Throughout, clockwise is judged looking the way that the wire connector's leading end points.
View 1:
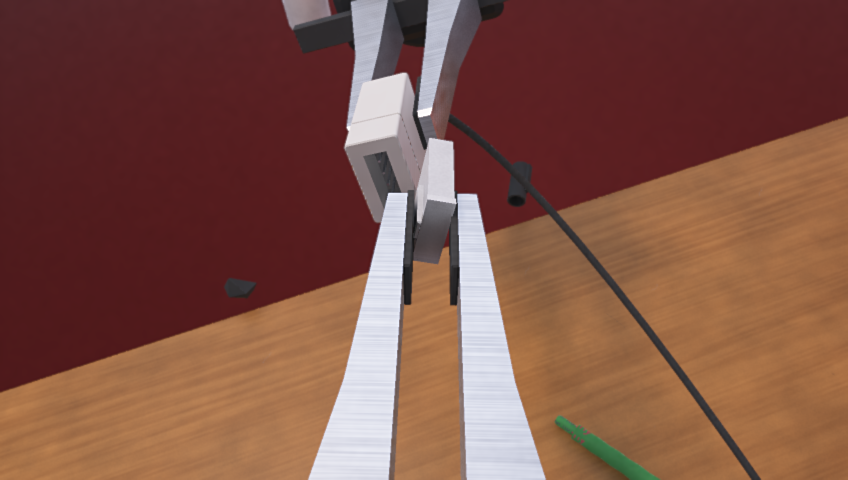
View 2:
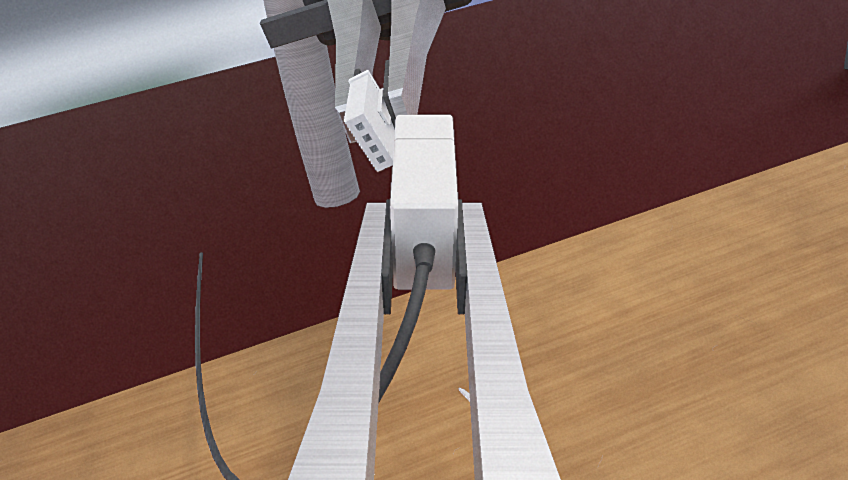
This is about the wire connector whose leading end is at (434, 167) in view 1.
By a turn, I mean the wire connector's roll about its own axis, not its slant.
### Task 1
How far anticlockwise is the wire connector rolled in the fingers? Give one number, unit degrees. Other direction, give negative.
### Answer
-10.9
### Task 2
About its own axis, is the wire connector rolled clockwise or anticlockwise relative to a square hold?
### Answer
Clockwise
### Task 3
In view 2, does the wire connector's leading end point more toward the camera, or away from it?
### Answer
Toward
